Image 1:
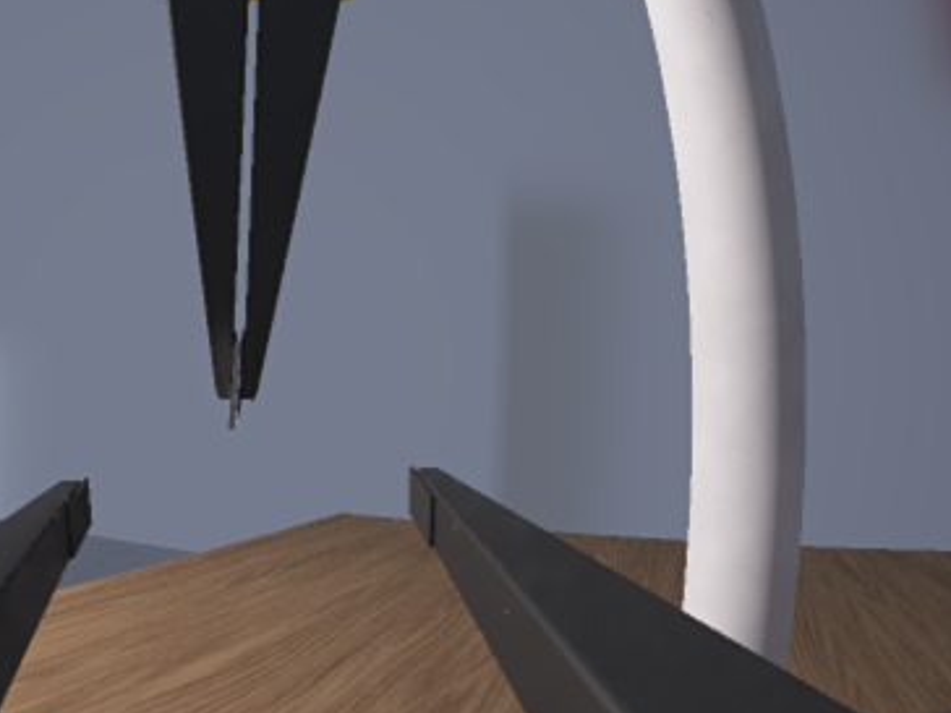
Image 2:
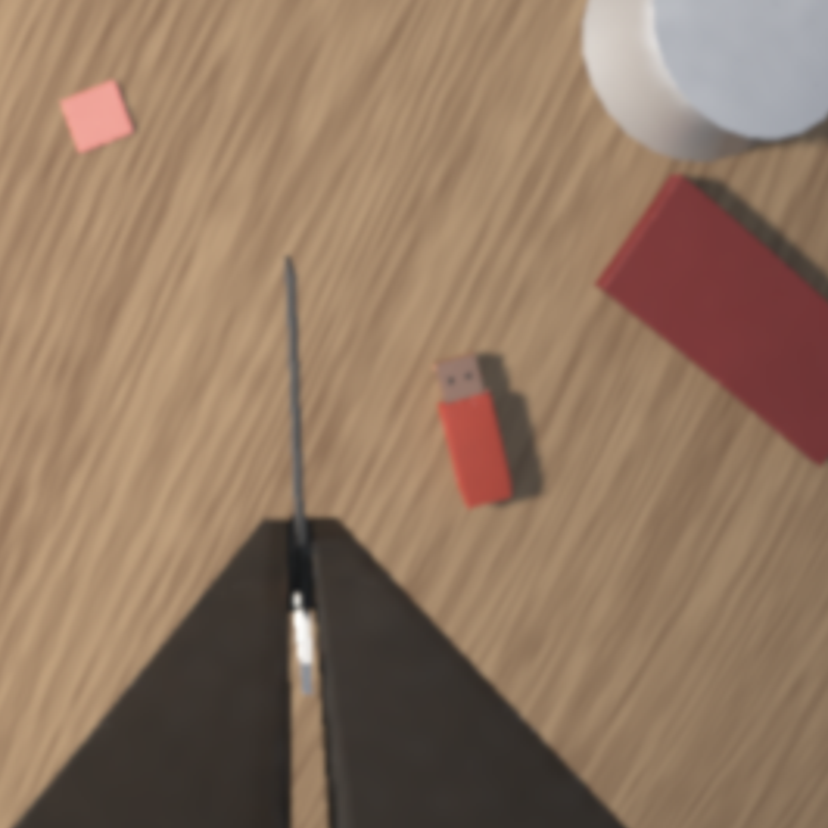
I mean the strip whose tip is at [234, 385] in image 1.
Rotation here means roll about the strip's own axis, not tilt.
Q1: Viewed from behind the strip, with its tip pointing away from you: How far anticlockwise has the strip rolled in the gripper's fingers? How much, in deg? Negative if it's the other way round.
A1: 2
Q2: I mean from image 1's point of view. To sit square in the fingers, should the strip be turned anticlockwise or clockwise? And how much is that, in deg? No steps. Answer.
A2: anticlockwise, 2 degrees
